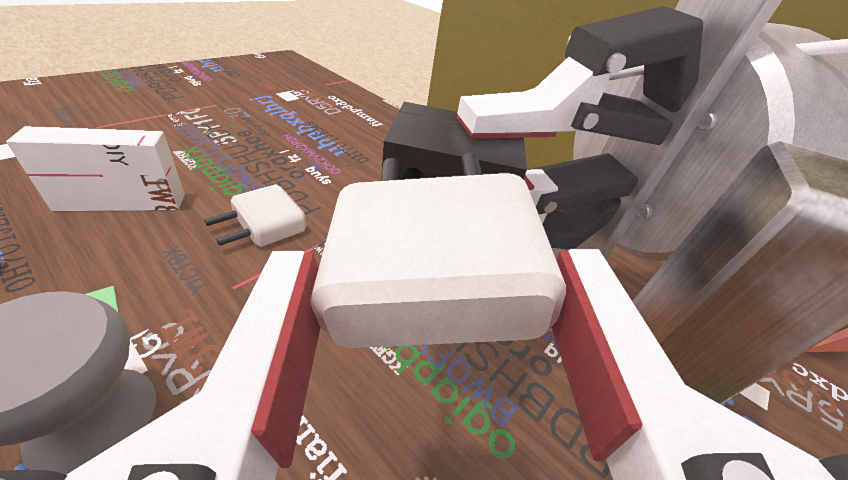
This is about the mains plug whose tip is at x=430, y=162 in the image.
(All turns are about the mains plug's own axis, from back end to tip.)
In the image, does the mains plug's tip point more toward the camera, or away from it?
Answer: away

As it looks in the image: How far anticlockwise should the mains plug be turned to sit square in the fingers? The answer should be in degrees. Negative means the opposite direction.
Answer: -4.6

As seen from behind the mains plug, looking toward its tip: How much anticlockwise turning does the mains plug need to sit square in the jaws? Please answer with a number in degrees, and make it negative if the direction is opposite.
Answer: -4.6

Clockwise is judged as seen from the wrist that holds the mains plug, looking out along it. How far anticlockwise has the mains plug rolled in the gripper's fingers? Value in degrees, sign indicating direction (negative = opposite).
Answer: 4.6
